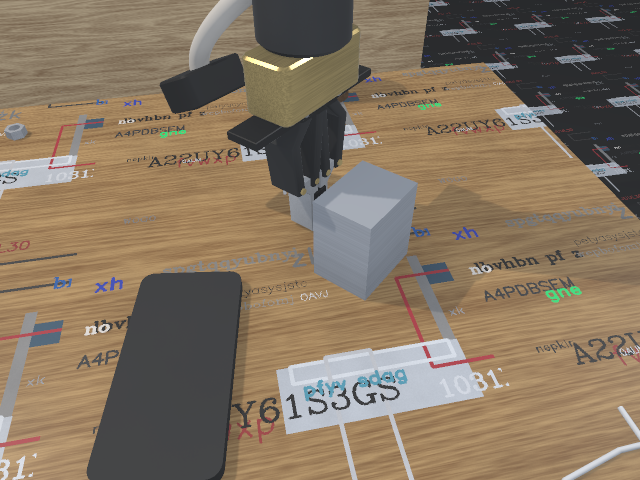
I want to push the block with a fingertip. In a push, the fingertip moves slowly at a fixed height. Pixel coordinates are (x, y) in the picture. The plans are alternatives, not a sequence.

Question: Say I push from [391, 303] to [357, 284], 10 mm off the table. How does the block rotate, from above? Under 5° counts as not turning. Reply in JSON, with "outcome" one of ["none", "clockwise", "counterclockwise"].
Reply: {"outcome": "clockwise"}

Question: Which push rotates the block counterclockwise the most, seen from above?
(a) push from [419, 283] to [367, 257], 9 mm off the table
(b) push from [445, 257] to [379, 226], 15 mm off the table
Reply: (b)
